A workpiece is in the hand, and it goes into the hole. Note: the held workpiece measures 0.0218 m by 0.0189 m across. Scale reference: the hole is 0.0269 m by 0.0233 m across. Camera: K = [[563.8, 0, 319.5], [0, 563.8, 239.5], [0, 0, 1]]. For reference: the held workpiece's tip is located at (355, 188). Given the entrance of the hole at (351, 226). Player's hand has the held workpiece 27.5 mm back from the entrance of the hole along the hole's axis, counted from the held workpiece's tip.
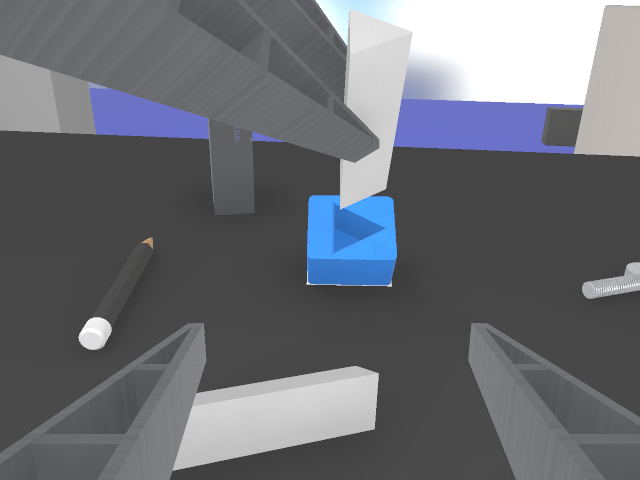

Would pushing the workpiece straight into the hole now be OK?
Yes. It's lined up and straight, so guide it straight in.
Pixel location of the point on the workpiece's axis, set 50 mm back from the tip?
(364, 95)
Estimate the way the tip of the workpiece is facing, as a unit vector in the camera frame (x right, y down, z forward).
[-0.01, 0.55, 0.84]
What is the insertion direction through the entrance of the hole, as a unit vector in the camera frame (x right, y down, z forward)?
[-0.01, 0.55, 0.84]
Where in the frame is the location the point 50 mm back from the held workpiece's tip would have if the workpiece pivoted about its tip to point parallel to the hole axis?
(364, 95)
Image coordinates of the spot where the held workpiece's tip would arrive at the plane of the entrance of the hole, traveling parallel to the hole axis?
(351, 226)
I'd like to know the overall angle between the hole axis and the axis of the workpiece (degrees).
0°
